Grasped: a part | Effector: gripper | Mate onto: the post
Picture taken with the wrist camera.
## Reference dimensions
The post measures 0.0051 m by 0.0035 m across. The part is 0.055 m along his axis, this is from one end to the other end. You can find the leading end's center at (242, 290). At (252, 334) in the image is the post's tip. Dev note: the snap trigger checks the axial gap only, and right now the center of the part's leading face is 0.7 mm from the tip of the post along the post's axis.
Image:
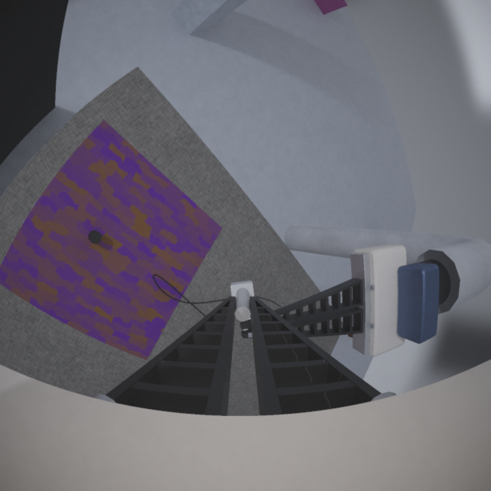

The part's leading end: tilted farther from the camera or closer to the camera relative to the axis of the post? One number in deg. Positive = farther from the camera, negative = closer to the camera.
0
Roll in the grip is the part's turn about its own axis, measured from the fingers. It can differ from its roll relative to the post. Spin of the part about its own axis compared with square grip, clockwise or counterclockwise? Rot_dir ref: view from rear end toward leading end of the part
Counterclockwise
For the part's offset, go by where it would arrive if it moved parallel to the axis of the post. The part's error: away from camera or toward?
Toward the camera.
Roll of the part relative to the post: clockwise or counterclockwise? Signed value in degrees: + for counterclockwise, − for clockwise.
2
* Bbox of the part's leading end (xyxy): [230, 280, 254, 300]
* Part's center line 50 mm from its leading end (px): (242, 311)
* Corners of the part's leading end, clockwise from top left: (230, 282), (251, 280), (254, 298), (233, 300)
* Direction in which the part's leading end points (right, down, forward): [-0.01, -0.02, 1.00]
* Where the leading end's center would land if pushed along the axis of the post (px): (242, 290)
